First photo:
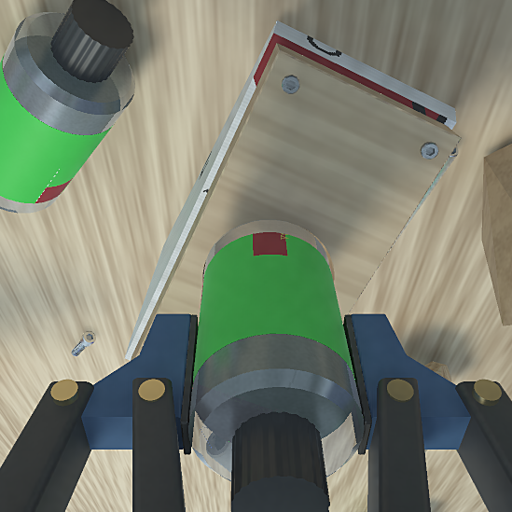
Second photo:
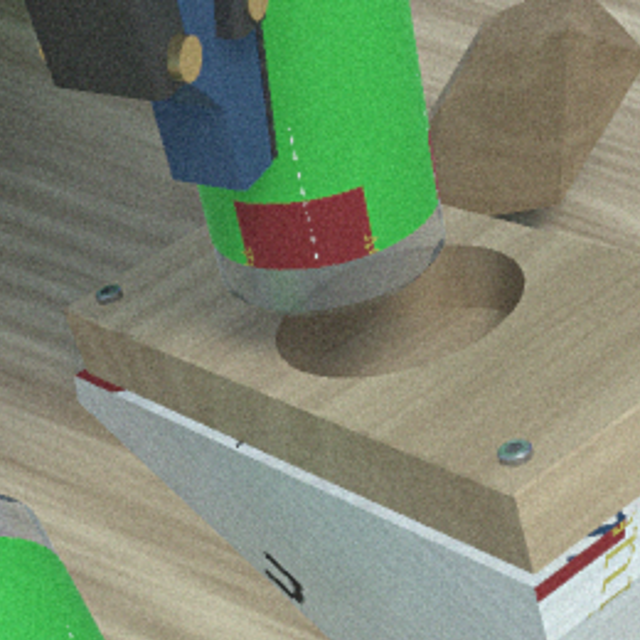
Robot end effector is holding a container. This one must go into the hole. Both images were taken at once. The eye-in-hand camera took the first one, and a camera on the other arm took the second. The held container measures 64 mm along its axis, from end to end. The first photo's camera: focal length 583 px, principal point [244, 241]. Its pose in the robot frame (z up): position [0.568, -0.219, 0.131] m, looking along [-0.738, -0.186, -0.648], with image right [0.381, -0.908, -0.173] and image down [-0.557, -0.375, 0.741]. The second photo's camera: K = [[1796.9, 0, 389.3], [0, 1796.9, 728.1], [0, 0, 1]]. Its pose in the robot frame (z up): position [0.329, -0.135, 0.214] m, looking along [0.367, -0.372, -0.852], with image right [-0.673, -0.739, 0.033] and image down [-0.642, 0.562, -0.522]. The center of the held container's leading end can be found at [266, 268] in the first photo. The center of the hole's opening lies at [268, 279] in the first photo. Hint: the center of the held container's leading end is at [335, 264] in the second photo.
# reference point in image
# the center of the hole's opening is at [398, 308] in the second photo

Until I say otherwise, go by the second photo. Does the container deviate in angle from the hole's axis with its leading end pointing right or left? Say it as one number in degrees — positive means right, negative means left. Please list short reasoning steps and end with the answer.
Leading end at [335, 264]
30 mm back along its center line: [289, 42]
If it were straight, that would be at [269, 43]
The difference has a component of 19.7 px right
At about 8.23 px/mm, that's 19.7 / 8.23 = 2.4 mm
Its tail end leans asin(2.4 / 30) = 5° that way, so its leading end points left
Answer: -5

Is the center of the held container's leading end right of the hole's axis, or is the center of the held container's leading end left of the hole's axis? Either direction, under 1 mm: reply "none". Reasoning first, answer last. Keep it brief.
Leading end at [335, 264], hole at [398, 308]
Gap along the axis ≈ 7.1 mm
Pushed straight in, it lands at [349, 312]
Its miss has a component of 48.6 px left
Scale that way ≈ 7.47 px/mm
Offset = 48.6 / 7.47 = 6.5 mm
Answer: Left

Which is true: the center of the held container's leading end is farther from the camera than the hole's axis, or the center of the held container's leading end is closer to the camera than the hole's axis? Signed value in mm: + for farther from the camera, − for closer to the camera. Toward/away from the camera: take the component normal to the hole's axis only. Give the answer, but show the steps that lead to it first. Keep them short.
The second photo: leading end at [335, 264], hole at [398, 308]
The first photo: leading end at [266, 268], hole at [268, 279]
Let g be the gap along the axis, d the offset away from the second photo's camera, and s the offset to the right in the second photo
s ≈ -6.5 mm
In the second photo it looks 7.7 mm out along the axis: 0.9 g + 0.44 d + 0.01 s = 7.7
In the first photo it looks -0.2 mm across the axis (right is positive): 0.88 d + 0.47 s = -0.2
Solving: g = 7.0 mm, d = 3.2 mm
Answer: 3.2

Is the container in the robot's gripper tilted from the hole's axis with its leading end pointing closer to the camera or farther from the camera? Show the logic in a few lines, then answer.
Leading end at [335, 264]
30 mm back along its center line: [289, 42]
If it were straight, that would be at [269, 43]
The difference has a component of 4.1 px closer to the camera
At about 2.68 px/mm, that's 4.1 / 2.68 = 1.5 mm
Its tail end leans asin(1.5 / 30) = 3° that way, so its leading end points farther from the camera
Answer: Farther
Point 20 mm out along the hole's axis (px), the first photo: [271, 323]
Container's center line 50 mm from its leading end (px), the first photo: [276, 434]
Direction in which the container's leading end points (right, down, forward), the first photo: [0.00, -0.53, 0.85]
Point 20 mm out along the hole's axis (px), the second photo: [359, 168]
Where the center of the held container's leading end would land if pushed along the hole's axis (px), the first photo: [265, 255]

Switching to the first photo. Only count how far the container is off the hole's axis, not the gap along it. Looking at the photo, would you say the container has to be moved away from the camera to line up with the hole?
Yes

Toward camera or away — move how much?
7.2 mm away from the camera.
